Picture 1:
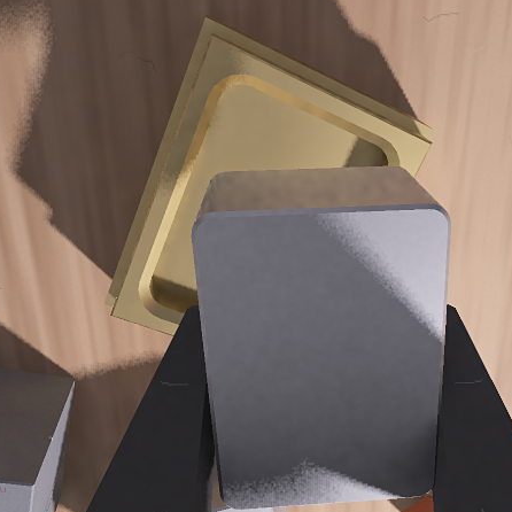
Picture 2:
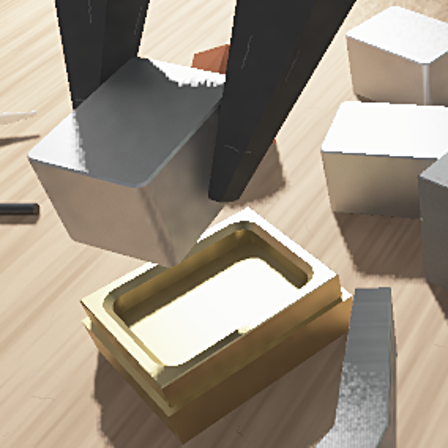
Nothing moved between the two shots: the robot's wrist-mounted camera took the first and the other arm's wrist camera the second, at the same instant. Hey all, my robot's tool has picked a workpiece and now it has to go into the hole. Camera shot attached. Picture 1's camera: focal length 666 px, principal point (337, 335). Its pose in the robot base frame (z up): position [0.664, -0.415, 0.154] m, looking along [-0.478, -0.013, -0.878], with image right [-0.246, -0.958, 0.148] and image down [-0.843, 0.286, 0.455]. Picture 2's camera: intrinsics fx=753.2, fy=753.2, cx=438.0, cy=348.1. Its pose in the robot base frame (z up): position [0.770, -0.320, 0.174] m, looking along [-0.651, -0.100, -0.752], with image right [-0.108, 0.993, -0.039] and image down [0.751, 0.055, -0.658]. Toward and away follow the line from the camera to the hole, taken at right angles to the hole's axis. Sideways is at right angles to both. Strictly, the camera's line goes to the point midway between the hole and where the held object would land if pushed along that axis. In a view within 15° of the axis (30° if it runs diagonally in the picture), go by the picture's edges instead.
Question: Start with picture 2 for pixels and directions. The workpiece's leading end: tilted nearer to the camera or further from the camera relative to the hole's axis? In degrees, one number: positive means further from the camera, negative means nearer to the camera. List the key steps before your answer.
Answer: If it were straight, the workpiece would be seen about 56° from end-on
It's seen about 52° from end-on
Its back end leans 56 - 52 = 4° nearer to the camera, so its leading end points further from the camera
Answer: 4
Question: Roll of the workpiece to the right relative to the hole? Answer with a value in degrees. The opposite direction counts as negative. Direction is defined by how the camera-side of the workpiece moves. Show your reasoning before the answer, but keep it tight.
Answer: Across its leading end, its midline runs from (121, 254) to (210, 150)
Matched to the hole, that would run from (94, 239) to (236, 162)
So it's rolled about 26° to the right
Answer: 26
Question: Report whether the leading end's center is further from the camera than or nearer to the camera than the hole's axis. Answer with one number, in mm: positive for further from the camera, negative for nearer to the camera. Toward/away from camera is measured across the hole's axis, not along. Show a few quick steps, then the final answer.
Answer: Picture 2: leading end at (168, 198), hole at (209, 287)
Picture 1: leading end at (314, 301), hole at (267, 231)
Let g be the gap along the axis, d the offset away from picture 2's camera, and s the offset to the right in picture 2
s ≈ -1.9 mm
In picture 2 it looks 25.7 mm out along the axis: 0.76 g + 0.65 d = 25.7
In picture 1 it looks 5.9 mm across the axis (right is positive): 0.63 d - 0.78 s = 5.9
Solving: g = 27.8 mm, d = 7.0 mm
Answer: 7.0
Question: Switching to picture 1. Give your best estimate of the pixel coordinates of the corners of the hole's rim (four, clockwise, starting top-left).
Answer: (227, 76), (398, 156), (299, 357), (142, 303)
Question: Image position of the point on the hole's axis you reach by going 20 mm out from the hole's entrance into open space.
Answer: (273, 267)
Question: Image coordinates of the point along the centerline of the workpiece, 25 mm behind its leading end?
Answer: (326, 368)
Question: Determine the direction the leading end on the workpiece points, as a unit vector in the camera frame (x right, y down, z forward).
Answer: [-0.09, -0.42, 0.90]
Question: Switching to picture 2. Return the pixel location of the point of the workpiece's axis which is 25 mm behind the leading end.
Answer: (138, 120)
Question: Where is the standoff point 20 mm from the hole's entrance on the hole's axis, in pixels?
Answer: (189, 234)
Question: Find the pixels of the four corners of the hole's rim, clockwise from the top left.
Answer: (103, 299), (244, 220), (313, 274), (168, 366)
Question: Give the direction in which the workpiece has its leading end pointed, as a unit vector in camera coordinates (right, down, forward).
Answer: [0.01, 0.61, 0.79]
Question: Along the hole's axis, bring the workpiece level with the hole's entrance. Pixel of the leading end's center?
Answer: (197, 274)
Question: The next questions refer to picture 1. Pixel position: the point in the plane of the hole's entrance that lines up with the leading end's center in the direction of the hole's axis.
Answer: (299, 246)
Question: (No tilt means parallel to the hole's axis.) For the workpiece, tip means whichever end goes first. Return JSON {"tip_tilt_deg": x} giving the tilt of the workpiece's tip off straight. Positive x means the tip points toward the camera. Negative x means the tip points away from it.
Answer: {"tip_tilt_deg": -3}
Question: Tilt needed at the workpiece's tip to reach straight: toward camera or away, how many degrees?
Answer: Toward, 3°
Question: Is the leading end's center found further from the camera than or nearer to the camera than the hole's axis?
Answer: further
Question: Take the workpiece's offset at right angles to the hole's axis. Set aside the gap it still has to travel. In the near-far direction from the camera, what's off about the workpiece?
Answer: It's too far from the camera.
